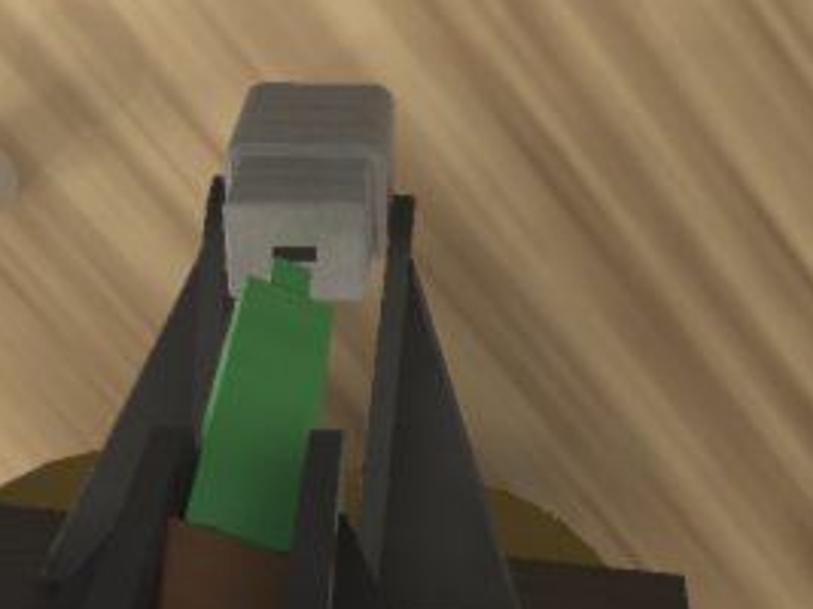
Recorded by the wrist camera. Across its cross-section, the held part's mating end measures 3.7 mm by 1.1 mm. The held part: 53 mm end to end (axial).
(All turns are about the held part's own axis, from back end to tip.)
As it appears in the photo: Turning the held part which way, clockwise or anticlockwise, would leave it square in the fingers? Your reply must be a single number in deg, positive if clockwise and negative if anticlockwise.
-21.3
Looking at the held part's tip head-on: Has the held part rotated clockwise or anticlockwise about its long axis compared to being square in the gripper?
Anticlockwise
